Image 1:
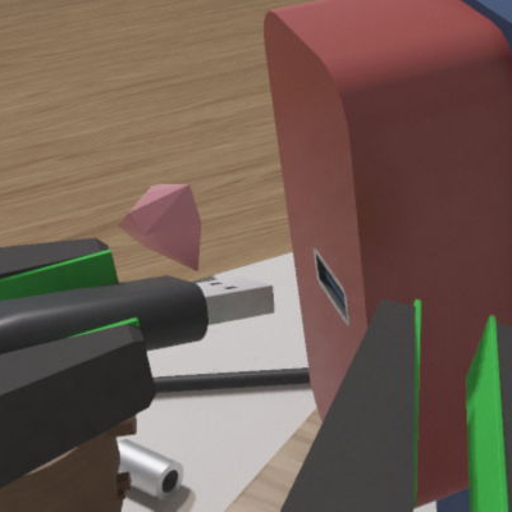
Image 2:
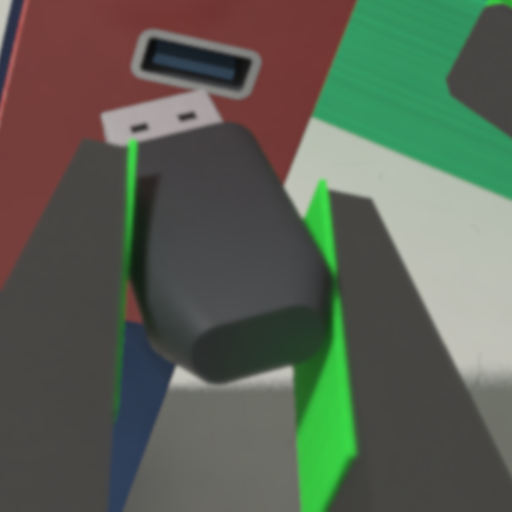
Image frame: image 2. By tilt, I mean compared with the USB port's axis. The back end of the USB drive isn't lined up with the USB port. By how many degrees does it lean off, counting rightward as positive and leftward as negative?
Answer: +13°
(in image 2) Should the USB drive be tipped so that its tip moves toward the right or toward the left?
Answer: Its tip should move toward the right.
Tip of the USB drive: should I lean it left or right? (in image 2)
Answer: Right.
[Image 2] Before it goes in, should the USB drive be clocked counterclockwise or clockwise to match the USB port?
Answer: clockwise
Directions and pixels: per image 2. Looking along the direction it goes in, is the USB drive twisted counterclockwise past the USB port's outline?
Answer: Yes.
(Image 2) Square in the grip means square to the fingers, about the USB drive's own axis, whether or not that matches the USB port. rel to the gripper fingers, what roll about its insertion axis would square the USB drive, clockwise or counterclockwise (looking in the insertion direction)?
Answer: clockwise
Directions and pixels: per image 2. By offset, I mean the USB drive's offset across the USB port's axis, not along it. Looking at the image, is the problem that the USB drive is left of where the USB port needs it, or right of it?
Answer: It's left of it.
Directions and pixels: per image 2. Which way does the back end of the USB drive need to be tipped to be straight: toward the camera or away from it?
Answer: The back end needs to be tipped away from the camera.
